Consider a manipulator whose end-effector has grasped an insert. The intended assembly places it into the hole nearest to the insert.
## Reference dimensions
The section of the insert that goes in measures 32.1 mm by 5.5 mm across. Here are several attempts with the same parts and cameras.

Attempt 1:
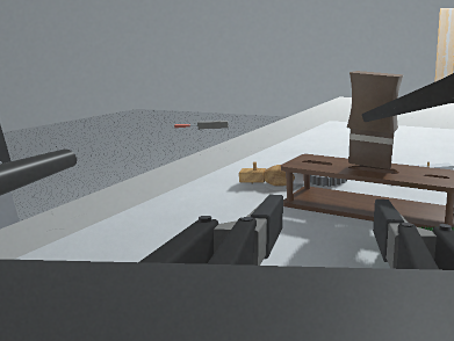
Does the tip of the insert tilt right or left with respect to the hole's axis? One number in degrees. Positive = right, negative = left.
-3

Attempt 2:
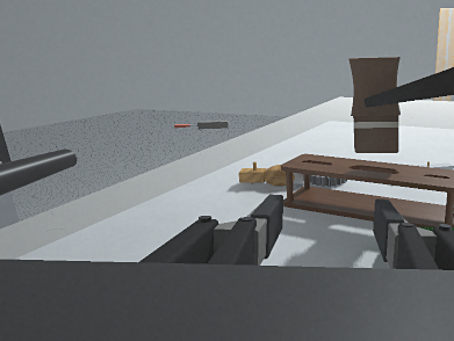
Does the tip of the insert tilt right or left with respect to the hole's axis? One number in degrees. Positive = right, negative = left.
2
